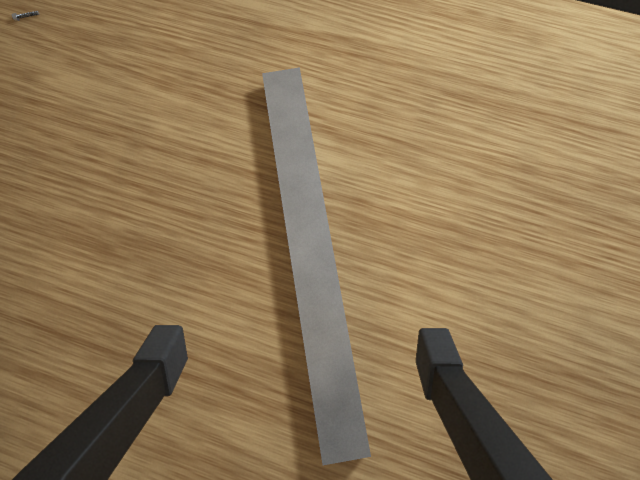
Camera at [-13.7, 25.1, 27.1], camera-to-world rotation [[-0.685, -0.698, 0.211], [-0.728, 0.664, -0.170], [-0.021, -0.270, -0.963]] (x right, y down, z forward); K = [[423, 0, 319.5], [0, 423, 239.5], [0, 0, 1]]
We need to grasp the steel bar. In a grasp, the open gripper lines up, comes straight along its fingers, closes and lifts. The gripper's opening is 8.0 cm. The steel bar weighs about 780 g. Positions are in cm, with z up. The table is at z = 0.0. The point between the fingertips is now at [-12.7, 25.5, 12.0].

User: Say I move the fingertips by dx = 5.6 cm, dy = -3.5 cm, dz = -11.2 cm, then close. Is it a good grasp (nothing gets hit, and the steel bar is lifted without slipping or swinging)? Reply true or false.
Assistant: true
